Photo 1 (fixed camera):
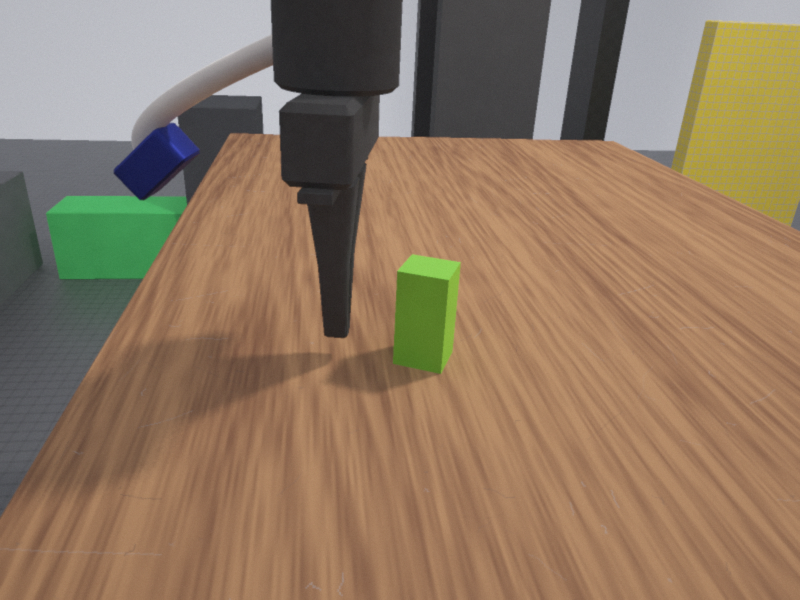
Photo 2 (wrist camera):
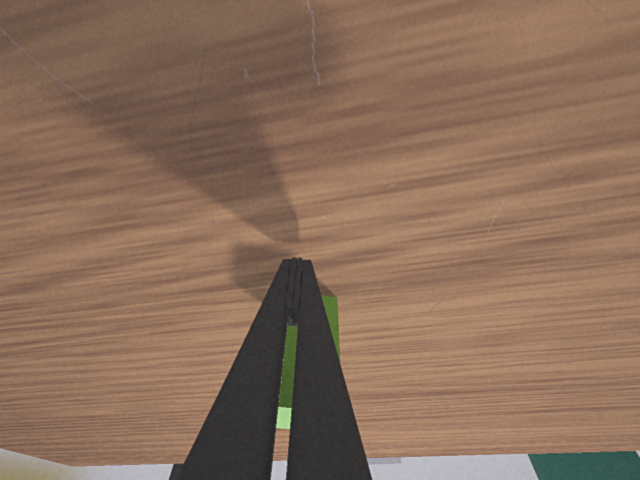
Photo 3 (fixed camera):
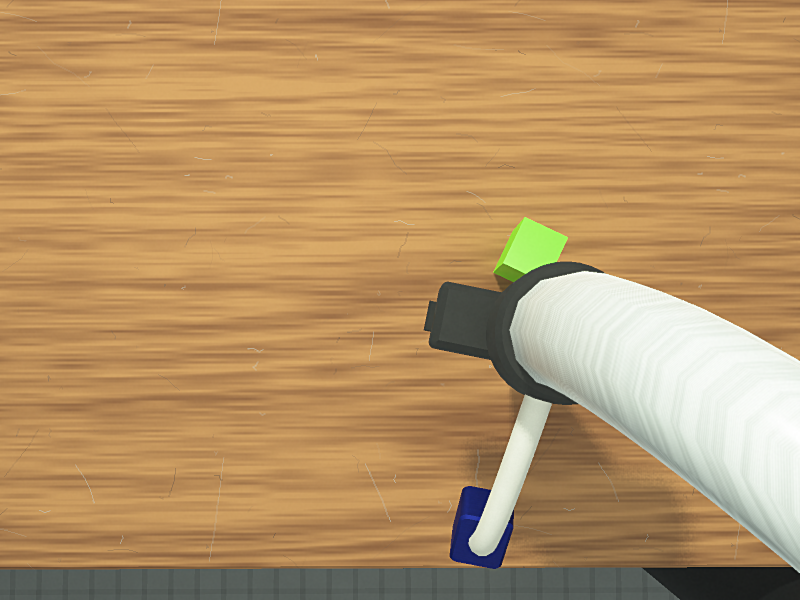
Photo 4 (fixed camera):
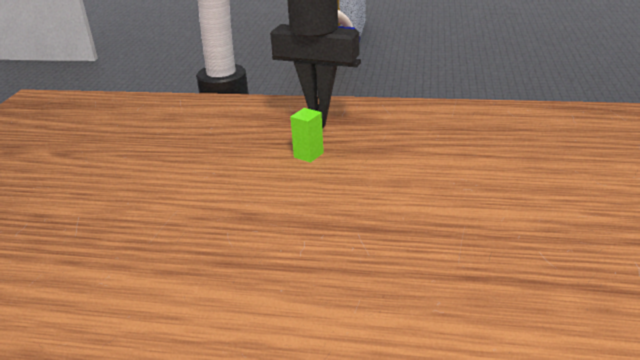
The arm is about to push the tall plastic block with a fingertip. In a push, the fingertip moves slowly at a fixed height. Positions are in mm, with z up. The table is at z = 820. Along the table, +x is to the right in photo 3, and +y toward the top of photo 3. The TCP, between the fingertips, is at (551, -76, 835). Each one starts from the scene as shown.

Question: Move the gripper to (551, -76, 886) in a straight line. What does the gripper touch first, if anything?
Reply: Nothing

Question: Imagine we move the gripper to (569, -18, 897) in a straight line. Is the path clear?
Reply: No.

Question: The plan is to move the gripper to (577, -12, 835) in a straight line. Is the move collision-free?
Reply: No

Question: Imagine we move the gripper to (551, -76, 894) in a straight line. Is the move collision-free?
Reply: Yes.
